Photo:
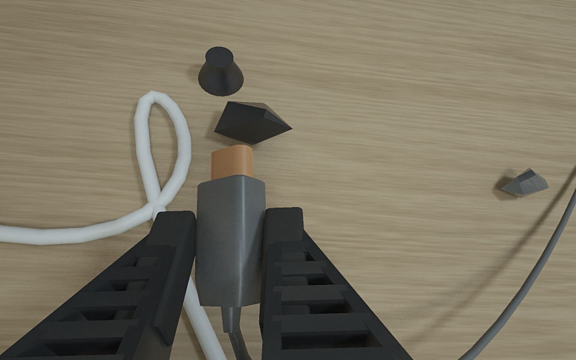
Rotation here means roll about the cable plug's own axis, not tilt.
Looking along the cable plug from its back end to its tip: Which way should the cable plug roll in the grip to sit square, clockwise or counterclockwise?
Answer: Clockwise
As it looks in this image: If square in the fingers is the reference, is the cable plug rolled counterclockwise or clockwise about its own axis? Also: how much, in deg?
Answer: 30.0° counterclockwise
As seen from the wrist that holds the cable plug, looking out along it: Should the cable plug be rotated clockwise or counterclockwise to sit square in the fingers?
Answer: Clockwise
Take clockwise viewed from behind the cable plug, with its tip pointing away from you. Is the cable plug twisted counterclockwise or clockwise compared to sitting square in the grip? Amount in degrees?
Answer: 30.0° counterclockwise
